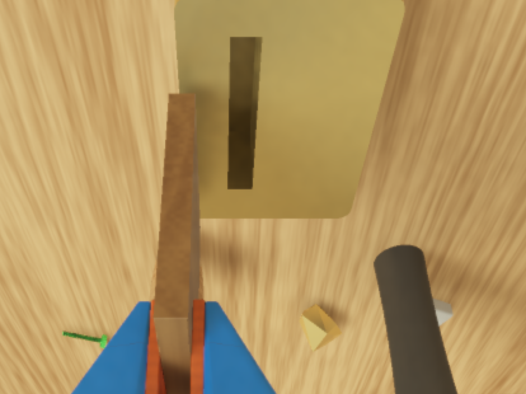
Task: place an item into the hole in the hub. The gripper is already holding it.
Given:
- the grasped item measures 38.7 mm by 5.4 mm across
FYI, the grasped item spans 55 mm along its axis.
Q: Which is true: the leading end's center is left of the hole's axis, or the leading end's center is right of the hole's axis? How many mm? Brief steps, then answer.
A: Leading end at [186, 167], hole at [242, 123]
Gap along the axis ≈ 5.3 mm
Pushed straight in, it lands at [187, 152]
Its miss has a component of 55.3 px left
Scale that way ≈ 4.36 px/mm
Offset = 55.3 / 4.36 = 12.7 mm
=> 12.7 mm left

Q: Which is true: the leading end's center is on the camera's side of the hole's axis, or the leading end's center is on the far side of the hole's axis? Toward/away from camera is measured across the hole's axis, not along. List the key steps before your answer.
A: Leading end at [186, 167], hole at [242, 123]
Gap along the axis ≈ 5.3 mm
Pushed straight in, it lands at [187, 152]
Its miss has a component of 29.5 px away from the camera
Scale that way ≈ 3.61 px/mm
Offset = 29.5 / 3.61 = 8.2 mm
=> Far side

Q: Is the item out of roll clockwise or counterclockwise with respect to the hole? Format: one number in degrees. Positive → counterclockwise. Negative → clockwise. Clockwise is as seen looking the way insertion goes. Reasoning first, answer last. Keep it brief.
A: Across its leading end, its midline runs from [174, 167] to [198, 167]
Matched to the hole, that would run from [174, 167] to [198, 167]
So it's rolled about 0°
=> 0

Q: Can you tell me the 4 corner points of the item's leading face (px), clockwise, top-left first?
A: [168, 92], [195, 92], [200, 226], [179, 226]

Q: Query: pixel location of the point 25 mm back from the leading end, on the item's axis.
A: [183, 251]

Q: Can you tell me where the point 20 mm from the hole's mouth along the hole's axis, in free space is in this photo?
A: [244, 186]

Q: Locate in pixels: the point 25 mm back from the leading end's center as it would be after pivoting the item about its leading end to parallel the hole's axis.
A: [183, 251]
